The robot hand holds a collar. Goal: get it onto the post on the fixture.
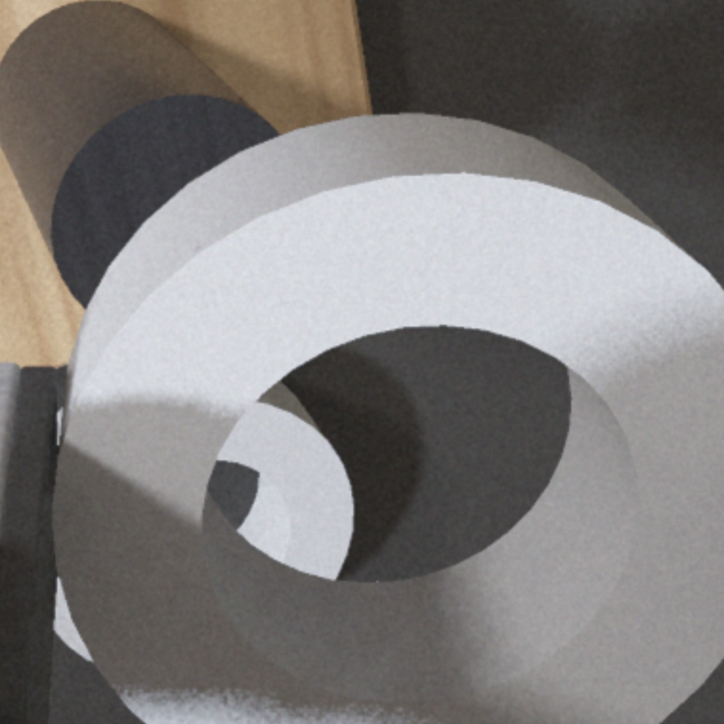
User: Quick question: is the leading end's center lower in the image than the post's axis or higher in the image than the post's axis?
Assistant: lower
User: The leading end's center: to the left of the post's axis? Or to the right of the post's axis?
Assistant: right
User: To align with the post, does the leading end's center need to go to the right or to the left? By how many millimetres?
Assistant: left, 4.4 mm
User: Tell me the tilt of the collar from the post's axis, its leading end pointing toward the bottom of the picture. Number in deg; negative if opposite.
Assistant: 3
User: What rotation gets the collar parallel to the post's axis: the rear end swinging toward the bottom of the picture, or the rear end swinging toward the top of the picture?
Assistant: down
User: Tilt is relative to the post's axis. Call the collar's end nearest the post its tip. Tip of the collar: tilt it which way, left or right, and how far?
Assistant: 14° to the left
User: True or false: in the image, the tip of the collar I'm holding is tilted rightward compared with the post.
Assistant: True
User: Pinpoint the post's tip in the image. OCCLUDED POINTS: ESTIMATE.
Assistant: [180, 221]
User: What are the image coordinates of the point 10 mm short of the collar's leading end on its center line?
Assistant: [409, 499]
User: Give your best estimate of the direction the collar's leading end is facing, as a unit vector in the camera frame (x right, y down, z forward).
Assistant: [0.00, -0.35, 0.94]
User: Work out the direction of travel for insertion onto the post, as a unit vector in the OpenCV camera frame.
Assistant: [-0.23, -0.39, 0.89]
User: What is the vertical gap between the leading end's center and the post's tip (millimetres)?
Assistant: 35.6 mm
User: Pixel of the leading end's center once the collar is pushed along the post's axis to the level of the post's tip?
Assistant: [226, 228]
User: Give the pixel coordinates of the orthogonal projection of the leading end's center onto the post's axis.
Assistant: [321, 415]
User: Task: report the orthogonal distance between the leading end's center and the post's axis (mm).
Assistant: 4.5 mm
